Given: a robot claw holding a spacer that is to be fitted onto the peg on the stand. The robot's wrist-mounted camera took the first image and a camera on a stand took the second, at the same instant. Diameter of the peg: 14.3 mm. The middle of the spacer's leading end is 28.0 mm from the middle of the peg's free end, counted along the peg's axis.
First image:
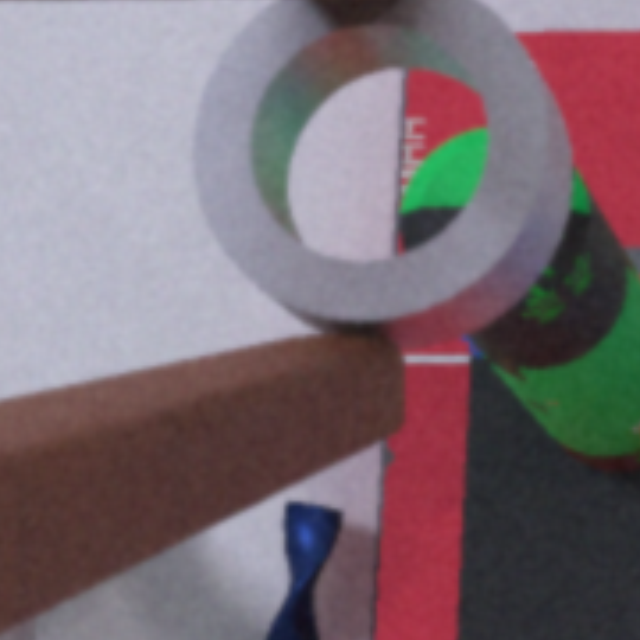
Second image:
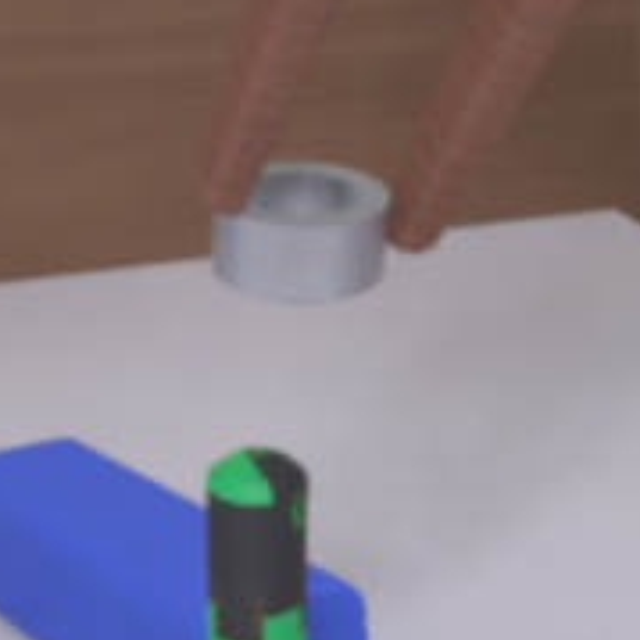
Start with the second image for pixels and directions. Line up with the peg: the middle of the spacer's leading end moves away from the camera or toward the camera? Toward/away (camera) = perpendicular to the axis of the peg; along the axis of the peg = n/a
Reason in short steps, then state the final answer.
The second image: leading end at [297, 269], peg at [256, 465]
The first image: leading end at [401, 180], peg at [488, 211]
Let g be the gap along the axis, d the offset away from the second image's camera, and s the offset to the right in the second image
s ≈ 5.3 mm
In the second image it looks 25.4 mm out along the axis: 0.87 g + 0.49 d = 25.4
In the first image it looks 4.9 mm out along the axis: 0.33 g - 0.8 d - 0.5 s = 4.9
Solving: g = 28.0 mm, d = 2.1 mm
So: Toward
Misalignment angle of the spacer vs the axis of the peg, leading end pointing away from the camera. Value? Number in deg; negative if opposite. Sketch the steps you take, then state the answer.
Leading end at [297, 269]
10 mm back along its center line: [301, 196]
If it were straight, that would be at [298, 197]
The difference has a component of 1.1 px away from the camera
At about 3.14 px/mm, that's 1.1 / 3.14 = 0.4 mm
Its tail end leans asin(0.4 / 10) = 2° that way, so its leading end points toward the camera
So: -2
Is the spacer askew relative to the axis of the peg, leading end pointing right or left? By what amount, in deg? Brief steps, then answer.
Leading end at [297, 269]
10 mm back along its center line: [301, 196]
If it were straight, that would be at [298, 197]
The difference has a component of 2.8 px right
At about 7.81 px/mm, that's 2.8 / 7.81 = 0.4 mm
Its tail end leans asin(0.4 / 10) = 2° that way, so its leading end points left
So: Left, 2°
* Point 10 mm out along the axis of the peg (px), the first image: [461, 173]
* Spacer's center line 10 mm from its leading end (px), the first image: [368, 143]
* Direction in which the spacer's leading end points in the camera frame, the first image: [0.26, 0.27, 0.93]
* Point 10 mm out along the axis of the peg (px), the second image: [256, 400]
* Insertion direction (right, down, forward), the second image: [0.02, 0.80, 0.60]
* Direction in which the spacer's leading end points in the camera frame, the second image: [-0.02, 0.82, 0.57]
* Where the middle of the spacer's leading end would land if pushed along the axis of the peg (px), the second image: [295, 457]
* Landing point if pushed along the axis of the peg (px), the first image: [484, 286]
